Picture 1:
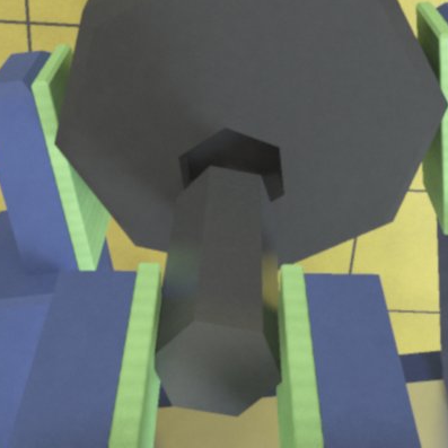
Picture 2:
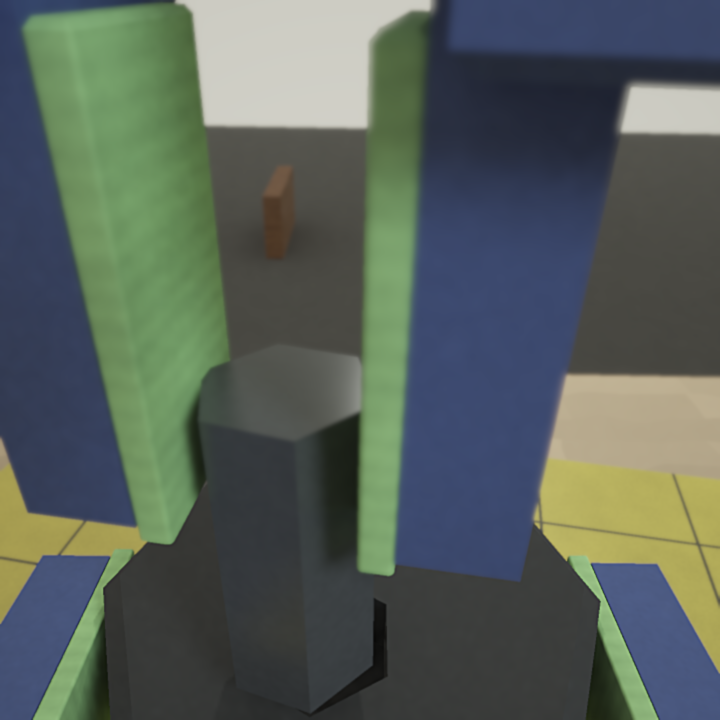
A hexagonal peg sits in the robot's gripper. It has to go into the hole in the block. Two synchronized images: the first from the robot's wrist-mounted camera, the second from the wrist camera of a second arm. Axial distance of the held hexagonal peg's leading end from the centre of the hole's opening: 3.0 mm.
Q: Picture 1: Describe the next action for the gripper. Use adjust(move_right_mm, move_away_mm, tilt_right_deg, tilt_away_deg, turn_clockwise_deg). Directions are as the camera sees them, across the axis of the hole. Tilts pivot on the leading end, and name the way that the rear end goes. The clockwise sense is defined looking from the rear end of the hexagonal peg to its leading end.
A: adjust(0.7, -2.9, 1, 3, 12)
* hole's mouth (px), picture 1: (232, 176)
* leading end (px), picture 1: (226, 206)
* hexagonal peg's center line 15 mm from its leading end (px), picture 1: (221, 283)
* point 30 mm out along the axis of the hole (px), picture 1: (230, 354)
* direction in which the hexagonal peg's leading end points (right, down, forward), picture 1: [0.01, -0.39, 0.92]
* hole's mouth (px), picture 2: (316, 636)
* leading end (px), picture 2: (301, 642)
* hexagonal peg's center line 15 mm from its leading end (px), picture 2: (293, 519)
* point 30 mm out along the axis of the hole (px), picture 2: (309, 381)
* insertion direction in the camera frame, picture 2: [-0.02, 0.86, 0.51]
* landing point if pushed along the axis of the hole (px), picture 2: (302, 662)
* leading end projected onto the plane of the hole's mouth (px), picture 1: (226, 193)

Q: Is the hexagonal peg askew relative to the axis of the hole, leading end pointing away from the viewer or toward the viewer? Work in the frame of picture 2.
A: toward

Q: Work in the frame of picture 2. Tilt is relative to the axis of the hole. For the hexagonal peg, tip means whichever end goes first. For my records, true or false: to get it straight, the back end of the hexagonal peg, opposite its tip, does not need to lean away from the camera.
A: True
